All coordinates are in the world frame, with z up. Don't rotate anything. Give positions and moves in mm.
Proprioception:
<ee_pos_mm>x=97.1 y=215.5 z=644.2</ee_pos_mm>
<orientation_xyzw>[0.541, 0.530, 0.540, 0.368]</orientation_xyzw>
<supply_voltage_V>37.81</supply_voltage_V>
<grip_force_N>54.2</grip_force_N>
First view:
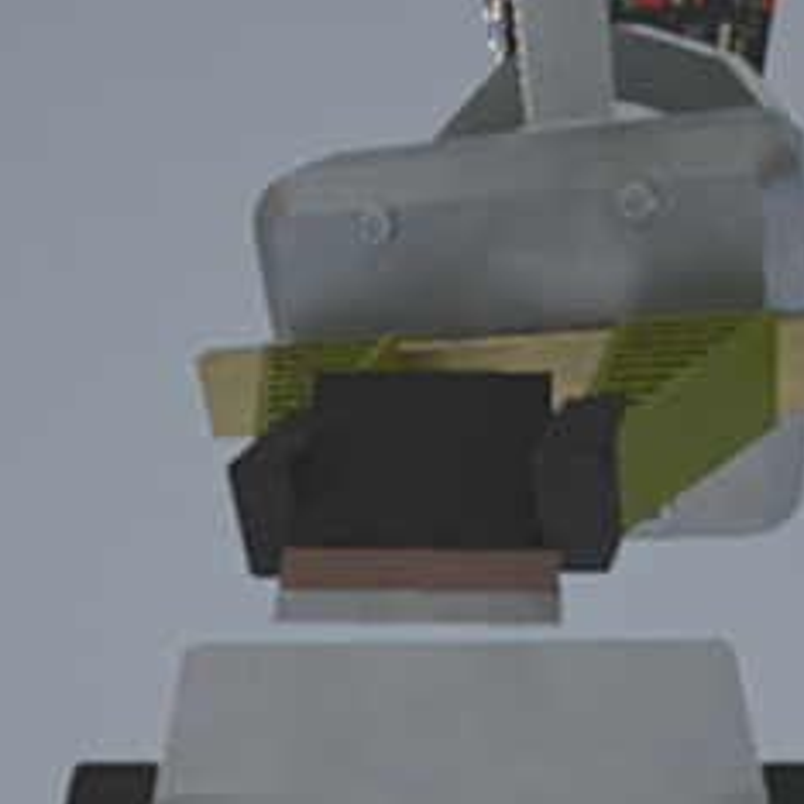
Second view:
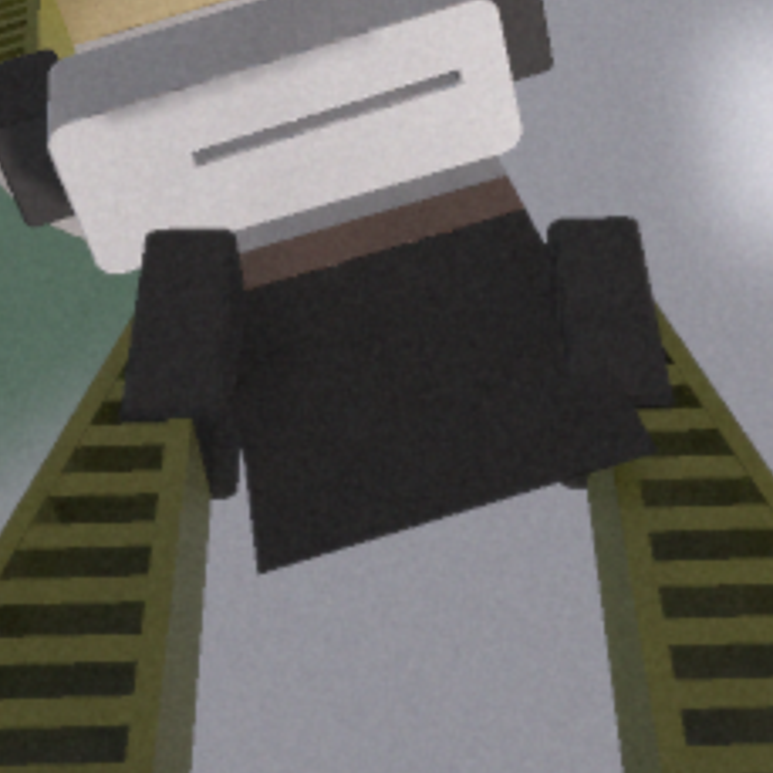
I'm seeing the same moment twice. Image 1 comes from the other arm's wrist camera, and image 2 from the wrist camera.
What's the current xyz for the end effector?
x=97.1 y=215.5 z=644.2
